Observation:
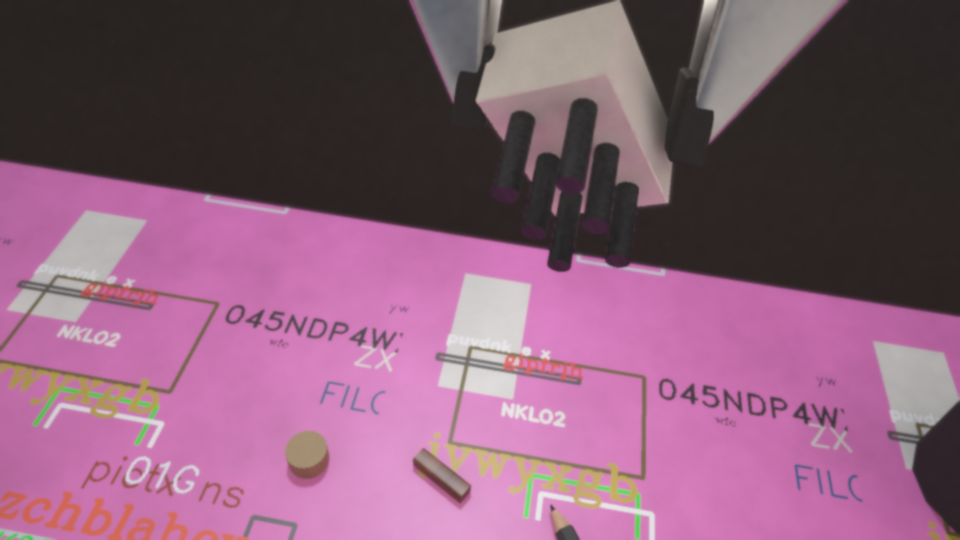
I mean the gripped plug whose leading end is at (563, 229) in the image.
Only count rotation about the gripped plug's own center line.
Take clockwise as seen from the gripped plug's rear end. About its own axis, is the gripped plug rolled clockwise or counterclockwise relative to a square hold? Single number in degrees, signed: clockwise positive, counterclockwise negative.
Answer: 28.4

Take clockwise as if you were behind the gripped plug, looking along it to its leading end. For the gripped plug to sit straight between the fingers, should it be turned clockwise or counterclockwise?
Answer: counterclockwise

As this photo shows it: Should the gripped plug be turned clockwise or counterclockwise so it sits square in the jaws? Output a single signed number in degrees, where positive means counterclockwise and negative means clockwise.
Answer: -28.4
